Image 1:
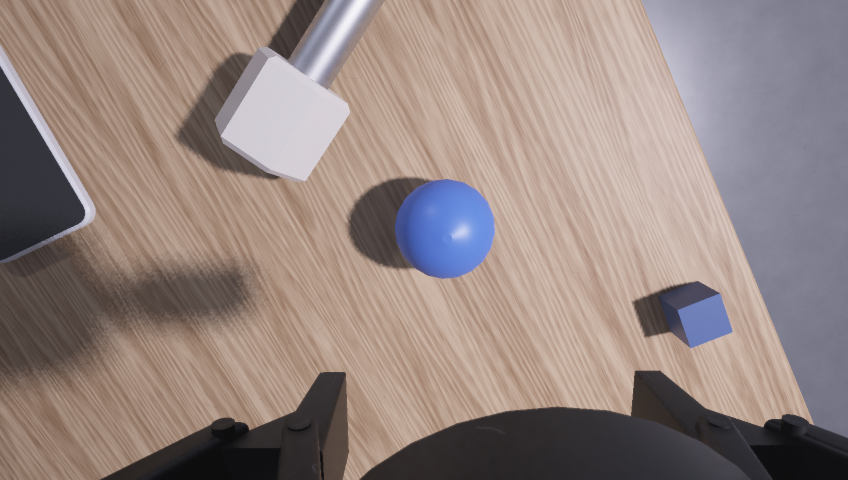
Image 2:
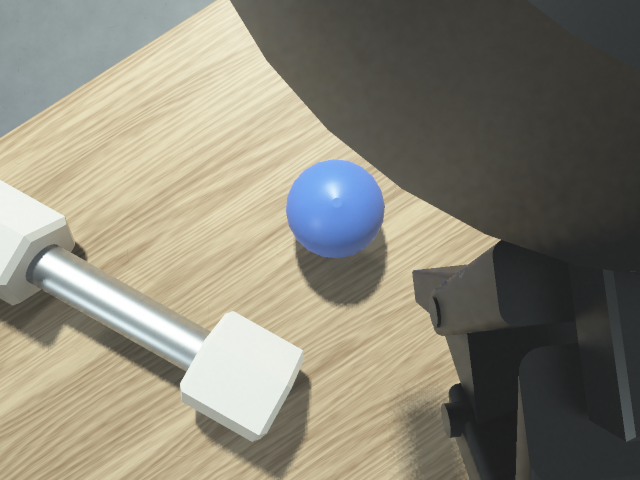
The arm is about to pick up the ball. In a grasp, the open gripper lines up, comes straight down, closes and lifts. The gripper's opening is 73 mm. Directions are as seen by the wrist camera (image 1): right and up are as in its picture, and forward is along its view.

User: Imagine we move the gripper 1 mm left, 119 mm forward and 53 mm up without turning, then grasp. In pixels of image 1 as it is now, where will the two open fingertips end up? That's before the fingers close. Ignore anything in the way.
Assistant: (381, 222) and (533, 221)

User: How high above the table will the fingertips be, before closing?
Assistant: 57 mm

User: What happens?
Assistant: The fingers miss it, and close on air.
